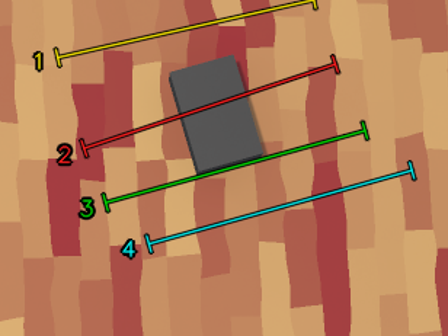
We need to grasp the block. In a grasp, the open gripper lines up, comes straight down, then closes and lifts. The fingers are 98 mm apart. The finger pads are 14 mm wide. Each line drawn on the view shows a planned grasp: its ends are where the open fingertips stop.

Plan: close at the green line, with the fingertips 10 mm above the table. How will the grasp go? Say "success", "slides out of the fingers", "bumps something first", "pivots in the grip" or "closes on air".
success
